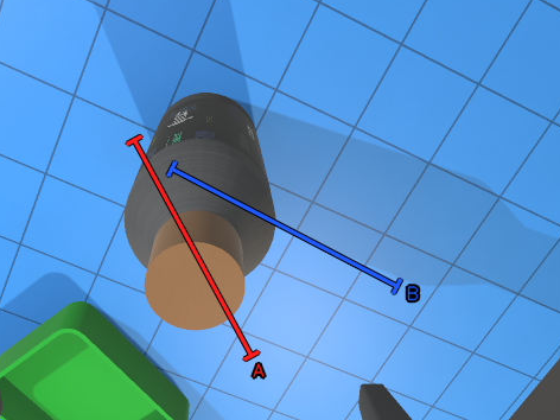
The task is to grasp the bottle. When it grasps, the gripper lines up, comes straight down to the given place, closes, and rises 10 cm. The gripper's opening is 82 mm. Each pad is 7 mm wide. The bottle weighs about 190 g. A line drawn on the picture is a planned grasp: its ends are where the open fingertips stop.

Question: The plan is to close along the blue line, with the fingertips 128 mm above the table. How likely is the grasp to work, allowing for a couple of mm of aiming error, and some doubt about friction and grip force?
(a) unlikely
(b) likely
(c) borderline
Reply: a
